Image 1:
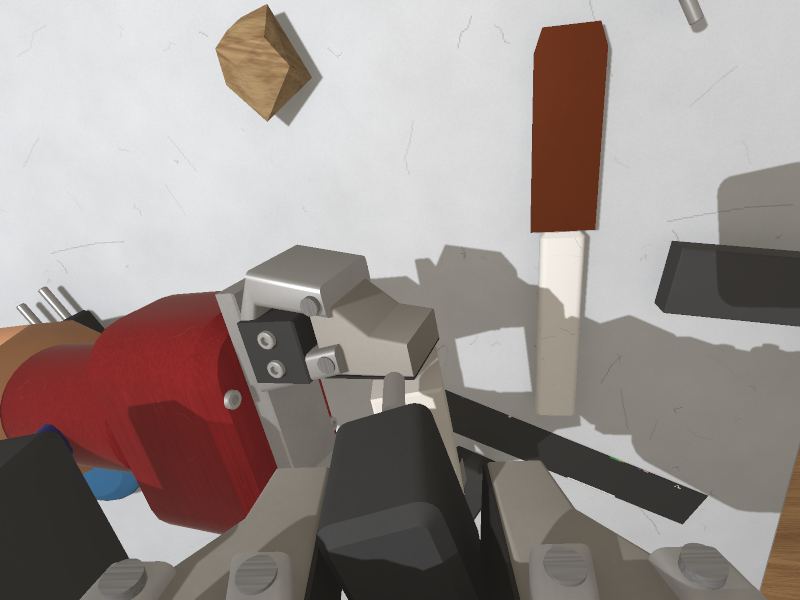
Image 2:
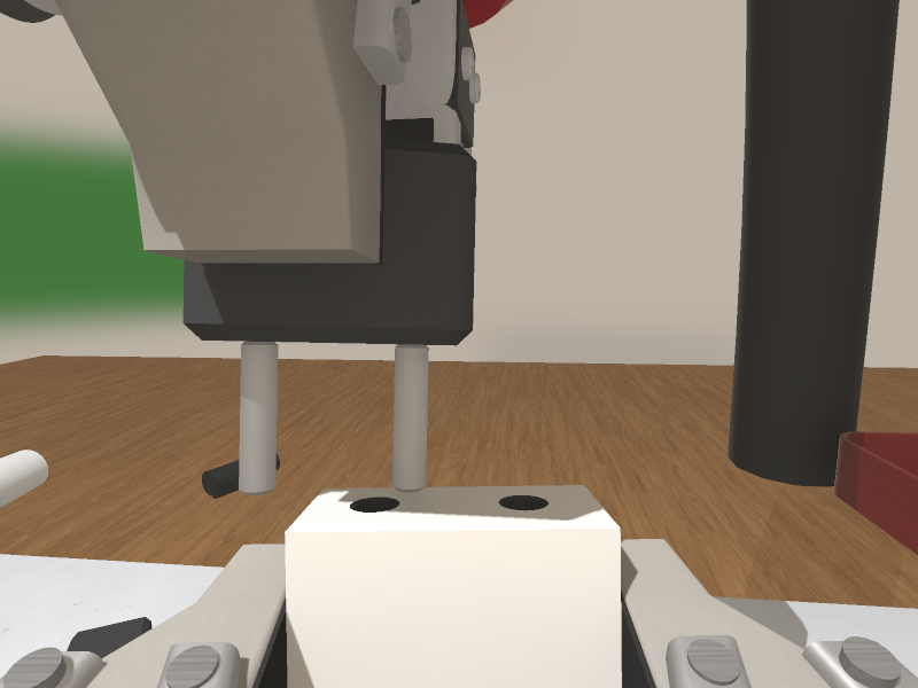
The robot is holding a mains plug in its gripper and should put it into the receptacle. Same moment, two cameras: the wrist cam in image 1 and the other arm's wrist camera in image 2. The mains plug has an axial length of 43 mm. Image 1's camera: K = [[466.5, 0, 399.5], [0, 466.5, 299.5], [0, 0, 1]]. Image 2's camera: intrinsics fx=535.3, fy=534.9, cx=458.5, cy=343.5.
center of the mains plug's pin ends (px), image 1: (409,415)
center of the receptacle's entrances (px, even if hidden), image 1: (420,464)
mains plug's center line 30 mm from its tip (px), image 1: (412,532)
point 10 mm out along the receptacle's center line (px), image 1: (422,496)
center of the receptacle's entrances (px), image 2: (449,503)
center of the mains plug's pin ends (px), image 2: (334,490)
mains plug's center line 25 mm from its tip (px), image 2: (338,294)
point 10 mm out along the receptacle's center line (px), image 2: (448,425)
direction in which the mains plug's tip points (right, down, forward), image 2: [-0.02, 1.00, 0.01]
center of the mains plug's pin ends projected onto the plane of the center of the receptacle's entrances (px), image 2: (334,504)
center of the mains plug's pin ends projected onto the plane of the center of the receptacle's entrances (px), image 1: (409,410)
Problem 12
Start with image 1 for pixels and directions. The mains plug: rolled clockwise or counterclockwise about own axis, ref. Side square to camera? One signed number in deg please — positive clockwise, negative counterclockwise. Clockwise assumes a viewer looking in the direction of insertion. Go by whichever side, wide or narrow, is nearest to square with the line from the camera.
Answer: -18
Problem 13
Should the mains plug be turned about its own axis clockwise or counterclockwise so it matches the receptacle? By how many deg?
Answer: clockwise, 8°
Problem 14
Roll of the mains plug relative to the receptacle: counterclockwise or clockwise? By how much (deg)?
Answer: counterclockwise, 8°
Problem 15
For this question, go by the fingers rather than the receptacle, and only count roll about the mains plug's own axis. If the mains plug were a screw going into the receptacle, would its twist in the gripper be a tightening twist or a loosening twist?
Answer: It would be a loosening twist of 17 degrees.
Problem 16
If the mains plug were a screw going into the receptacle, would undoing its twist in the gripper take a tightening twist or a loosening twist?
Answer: It would take a tightening twist of 17 degrees.
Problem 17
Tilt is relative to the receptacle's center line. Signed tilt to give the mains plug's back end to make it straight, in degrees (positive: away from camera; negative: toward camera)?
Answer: -2°
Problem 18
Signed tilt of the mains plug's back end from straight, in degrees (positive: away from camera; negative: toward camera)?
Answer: +2°
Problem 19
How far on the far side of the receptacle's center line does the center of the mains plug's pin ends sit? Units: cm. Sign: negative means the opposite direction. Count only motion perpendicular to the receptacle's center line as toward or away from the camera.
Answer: -1.4
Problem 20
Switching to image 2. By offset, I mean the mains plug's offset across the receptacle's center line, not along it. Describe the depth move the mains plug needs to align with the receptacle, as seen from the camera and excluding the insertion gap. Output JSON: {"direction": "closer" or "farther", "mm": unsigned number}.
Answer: {"direction": "closer", "mm": 2}
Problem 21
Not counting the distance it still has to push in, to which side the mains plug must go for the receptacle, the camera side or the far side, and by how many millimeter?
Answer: To the camera side, 2 mm.
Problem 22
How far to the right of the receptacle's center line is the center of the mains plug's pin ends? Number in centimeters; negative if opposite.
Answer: -1.5
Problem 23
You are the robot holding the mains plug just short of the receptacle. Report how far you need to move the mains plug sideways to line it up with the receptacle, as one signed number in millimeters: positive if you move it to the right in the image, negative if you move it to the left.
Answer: +15 mm
